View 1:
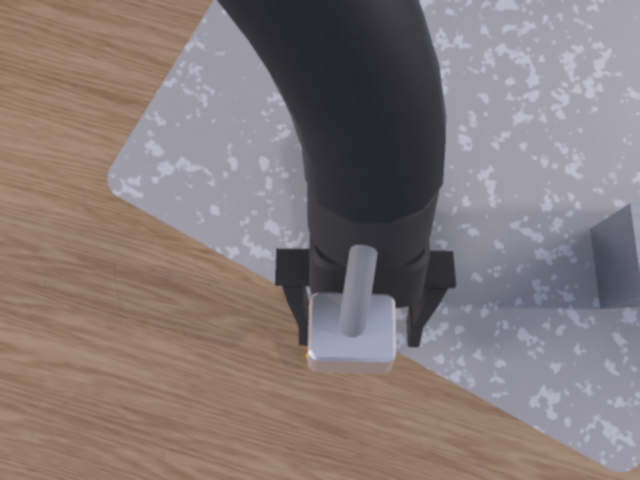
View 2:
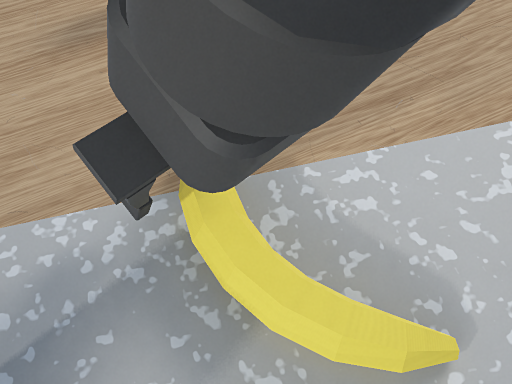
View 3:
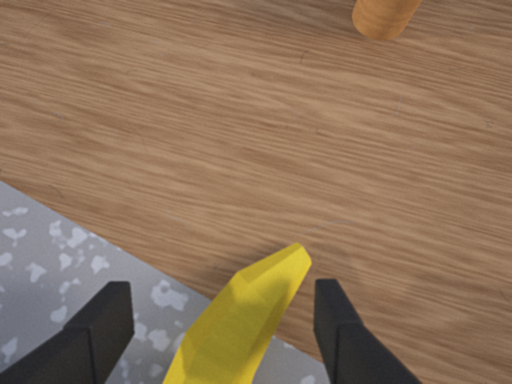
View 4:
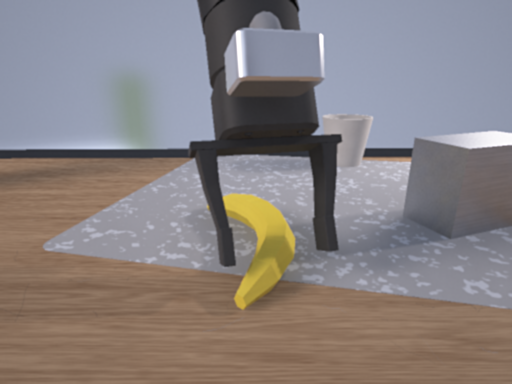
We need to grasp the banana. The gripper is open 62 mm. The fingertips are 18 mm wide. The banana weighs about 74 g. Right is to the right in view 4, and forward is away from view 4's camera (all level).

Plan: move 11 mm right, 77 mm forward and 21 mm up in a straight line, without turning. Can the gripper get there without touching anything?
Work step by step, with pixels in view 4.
Path of the gripper's tip: [279, 257] to [287, 190]
Height above the table: 20 mm to 40 mm
Nothing is in the way.
Answer: Yes
